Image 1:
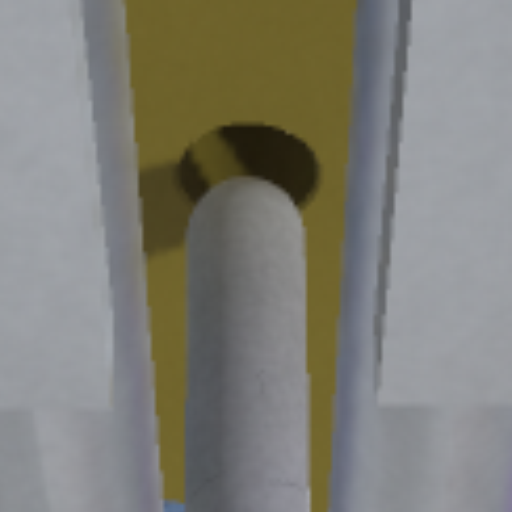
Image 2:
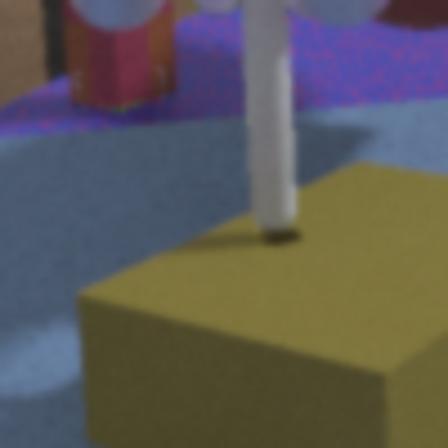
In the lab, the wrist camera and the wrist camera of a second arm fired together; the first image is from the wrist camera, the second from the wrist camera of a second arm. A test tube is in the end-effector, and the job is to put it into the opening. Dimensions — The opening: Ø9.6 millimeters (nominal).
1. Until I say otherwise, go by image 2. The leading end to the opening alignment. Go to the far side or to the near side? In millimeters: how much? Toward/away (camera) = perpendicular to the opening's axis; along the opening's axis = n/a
0 mm
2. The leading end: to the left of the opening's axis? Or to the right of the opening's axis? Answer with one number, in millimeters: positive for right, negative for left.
0
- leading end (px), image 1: (245, 192)
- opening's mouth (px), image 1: (247, 177)
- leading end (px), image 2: (274, 229)
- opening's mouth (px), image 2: (275, 236)
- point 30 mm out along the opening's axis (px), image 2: (269, 78)
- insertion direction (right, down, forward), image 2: [0.04, 0.97, 0.23]
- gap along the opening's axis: 1 mm
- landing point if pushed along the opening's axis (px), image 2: (274, 236)
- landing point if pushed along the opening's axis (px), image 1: (245, 177)
